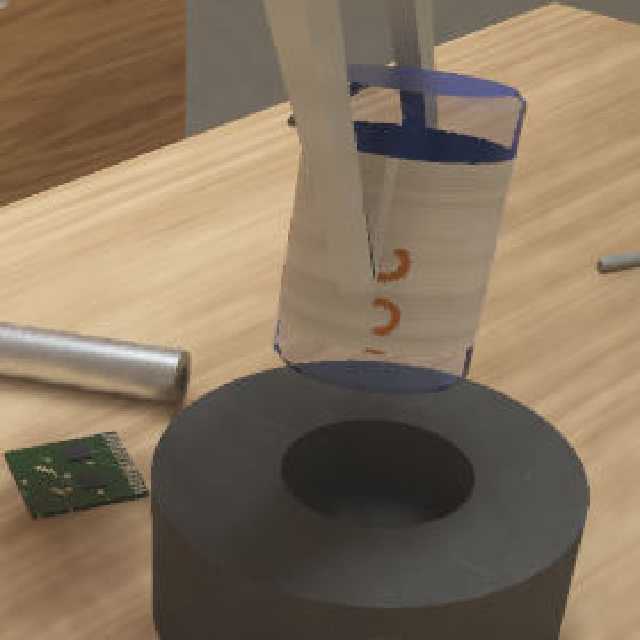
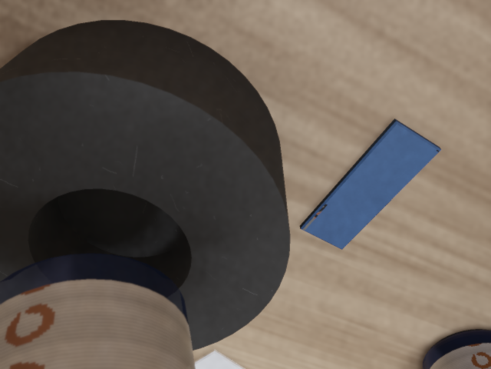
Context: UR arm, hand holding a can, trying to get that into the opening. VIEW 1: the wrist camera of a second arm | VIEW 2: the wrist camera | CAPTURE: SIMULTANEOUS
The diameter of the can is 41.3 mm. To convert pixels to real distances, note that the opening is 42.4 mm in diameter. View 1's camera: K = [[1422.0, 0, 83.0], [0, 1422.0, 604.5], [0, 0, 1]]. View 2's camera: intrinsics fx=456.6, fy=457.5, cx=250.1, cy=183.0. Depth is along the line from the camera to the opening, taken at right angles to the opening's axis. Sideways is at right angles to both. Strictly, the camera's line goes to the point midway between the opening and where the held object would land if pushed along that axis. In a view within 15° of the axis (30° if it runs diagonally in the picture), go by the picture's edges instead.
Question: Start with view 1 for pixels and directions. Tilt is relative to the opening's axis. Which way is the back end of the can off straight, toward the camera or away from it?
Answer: Away from the camera, by 13°.
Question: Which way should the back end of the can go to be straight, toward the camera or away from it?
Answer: Toward the camera, by 13°.
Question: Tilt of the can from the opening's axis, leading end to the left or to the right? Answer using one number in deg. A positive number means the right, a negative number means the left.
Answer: -4
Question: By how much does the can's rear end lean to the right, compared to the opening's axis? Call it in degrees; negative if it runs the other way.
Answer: 4
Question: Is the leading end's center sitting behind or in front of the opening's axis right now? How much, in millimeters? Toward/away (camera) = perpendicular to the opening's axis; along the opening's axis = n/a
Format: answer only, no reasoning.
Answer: 3.1 mm behind
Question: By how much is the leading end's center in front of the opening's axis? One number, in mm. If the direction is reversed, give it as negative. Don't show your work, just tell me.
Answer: -3.1
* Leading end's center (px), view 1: (367, 364)
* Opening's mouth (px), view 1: (377, 471)
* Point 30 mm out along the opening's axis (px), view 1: (390, 351)
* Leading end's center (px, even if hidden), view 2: (88, 318)
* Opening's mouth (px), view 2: (111, 254)
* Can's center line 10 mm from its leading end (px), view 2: (85, 359)
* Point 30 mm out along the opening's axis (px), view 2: (75, 353)
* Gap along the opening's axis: 24.8 mm
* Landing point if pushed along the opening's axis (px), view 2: (116, 240)
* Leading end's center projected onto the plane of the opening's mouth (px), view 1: (358, 461)
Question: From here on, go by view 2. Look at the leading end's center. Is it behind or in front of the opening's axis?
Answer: In front
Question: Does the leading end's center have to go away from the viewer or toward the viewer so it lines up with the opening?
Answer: Away
